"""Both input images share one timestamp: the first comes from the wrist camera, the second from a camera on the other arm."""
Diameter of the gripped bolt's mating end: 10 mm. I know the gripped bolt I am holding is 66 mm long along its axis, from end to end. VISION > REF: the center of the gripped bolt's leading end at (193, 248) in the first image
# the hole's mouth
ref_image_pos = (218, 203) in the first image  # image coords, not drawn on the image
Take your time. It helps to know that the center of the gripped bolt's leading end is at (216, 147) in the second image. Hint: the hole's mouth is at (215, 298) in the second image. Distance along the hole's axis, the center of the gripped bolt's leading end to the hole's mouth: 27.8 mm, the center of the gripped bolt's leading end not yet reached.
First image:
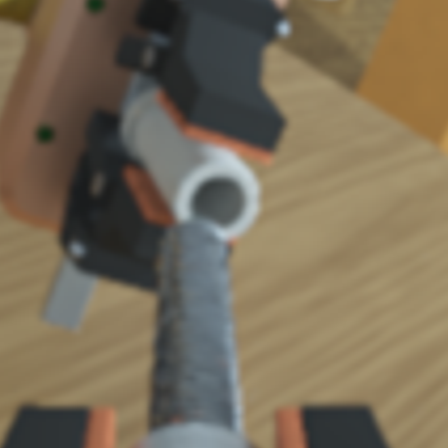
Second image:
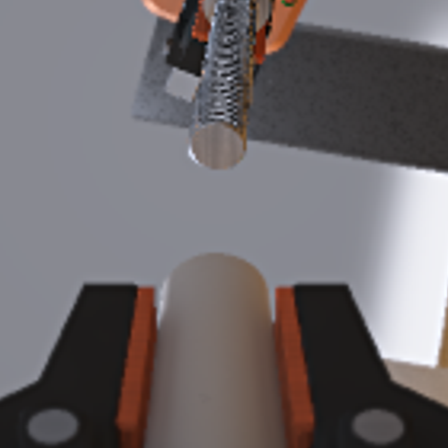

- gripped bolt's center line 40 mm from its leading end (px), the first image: (194, 390)
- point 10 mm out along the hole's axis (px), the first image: (232, 224)
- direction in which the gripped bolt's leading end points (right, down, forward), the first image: [0.00, -0.35, 0.94]
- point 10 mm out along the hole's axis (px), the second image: (215, 262)
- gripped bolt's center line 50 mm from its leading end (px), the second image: (234, 22)
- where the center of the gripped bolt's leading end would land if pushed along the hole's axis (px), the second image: (217, 225)
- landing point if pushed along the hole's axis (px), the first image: (157, 185)
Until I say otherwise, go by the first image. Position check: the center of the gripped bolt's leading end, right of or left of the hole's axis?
left
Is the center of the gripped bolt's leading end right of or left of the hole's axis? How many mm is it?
left, 10.7 mm
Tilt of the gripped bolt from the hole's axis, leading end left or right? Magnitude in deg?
right, 13°
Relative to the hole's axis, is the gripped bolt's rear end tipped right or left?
left
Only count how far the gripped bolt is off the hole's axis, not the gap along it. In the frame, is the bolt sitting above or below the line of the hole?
Above
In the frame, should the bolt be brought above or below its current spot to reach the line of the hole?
Below
